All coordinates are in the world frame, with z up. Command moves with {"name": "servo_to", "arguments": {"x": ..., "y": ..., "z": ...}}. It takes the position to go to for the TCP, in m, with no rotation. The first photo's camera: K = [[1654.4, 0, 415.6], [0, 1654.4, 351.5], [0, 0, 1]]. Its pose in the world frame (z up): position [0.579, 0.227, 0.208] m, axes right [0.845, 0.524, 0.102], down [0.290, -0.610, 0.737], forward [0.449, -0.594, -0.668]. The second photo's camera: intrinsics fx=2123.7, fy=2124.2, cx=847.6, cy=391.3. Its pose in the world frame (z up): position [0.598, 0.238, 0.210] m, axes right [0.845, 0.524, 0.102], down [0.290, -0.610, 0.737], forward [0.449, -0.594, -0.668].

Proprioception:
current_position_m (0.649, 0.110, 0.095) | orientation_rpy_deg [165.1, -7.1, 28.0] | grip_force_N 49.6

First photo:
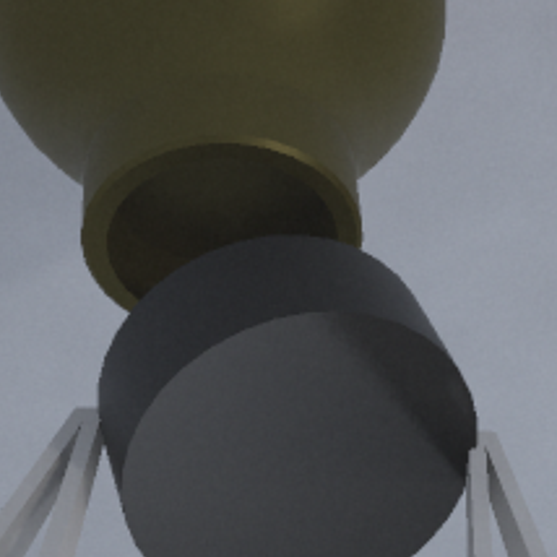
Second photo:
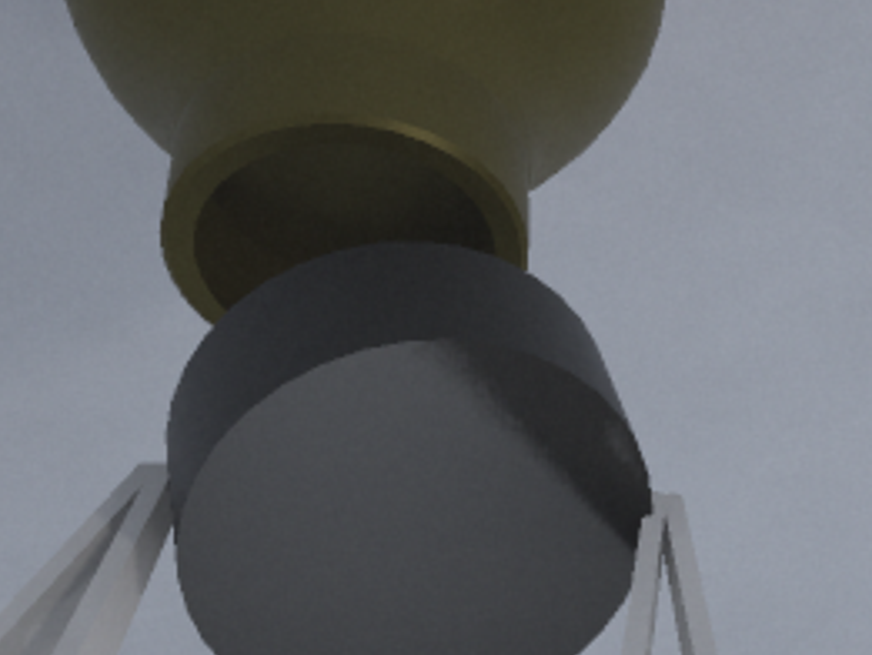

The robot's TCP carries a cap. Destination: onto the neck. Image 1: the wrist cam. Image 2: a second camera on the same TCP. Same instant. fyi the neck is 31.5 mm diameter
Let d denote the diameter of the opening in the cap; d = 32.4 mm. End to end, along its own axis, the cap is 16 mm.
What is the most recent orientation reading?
[165.1, -7.1, 28.0]
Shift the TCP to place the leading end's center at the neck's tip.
{"name": "servo_to", "arguments": {"x": 0.643, "y": 0.113, "z": 0.079}}
